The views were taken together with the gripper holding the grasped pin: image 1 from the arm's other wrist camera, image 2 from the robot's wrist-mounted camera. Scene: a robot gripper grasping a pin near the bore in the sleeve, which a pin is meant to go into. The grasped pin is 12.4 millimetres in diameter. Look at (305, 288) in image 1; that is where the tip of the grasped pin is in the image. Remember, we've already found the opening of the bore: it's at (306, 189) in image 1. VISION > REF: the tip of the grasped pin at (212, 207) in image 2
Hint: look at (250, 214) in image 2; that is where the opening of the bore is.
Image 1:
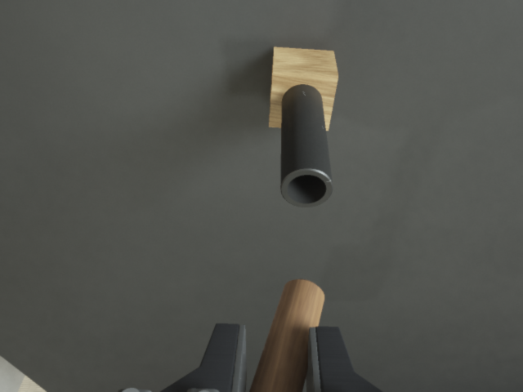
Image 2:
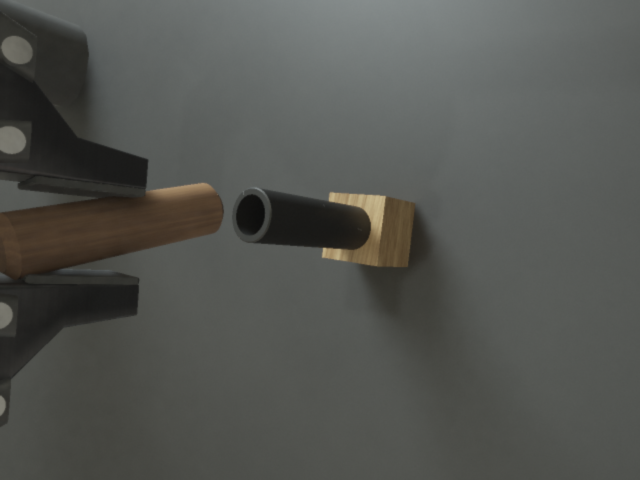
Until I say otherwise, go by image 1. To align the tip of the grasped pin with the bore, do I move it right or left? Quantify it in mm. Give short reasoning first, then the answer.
Tip at (305, 288), bore at (306, 189)
Gap along the axis ≈ 27.5 mm
Pushed straight in, it lands at (302, 222)
Its miss has a component of 5.7 px left
Scale that way ≈ 3.0 px/mm
Offset = 5.7 / 3.0 = 1.9 mm
=> right, 1.9 mm

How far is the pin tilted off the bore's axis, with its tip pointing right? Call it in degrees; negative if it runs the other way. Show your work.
Tip at (305, 288)
30 mm back along its center line: (278, 382)
If it were straight, that would be at (309, 390)
The difference has a component of 30.0 px left
At about 4.02 px/mm, that's 30.0 / 4.02 = 7.5 mm
Its back end leans asin(7.5 / 30) = 14° that way, so its tip points right
=> 14

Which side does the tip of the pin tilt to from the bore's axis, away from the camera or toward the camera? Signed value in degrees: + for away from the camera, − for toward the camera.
4

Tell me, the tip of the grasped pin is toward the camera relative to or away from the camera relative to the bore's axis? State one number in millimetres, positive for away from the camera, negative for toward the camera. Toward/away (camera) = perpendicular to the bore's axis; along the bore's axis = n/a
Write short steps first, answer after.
Image 1: tip at (305, 288), bore at (306, 189)
Image 2: tip at (212, 207), bore at (250, 214)
Let g be the gap along the axis, d the offset away from image 1's camera, and s the offset to the right in image 1
s ≈ -1.9 mm
In image 1 it looks 29.8 mm out along the axis: 0.67 g + 0.74 d + 0.01 s = 29.8
In image 2 it looks 9.3 mm out along the axis: 0.72 g - 0.68 d + 0.11 s = 9.3
Solving: g = 27.6 mm, d = 15.3 mm
=> 15.3
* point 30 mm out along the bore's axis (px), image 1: (310, 263)
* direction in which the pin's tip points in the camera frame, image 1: [0.29, -0.61, 0.73]
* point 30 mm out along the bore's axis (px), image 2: (165, 204)
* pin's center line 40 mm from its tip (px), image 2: (39, 240)
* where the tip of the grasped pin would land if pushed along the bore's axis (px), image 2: (287, 217)
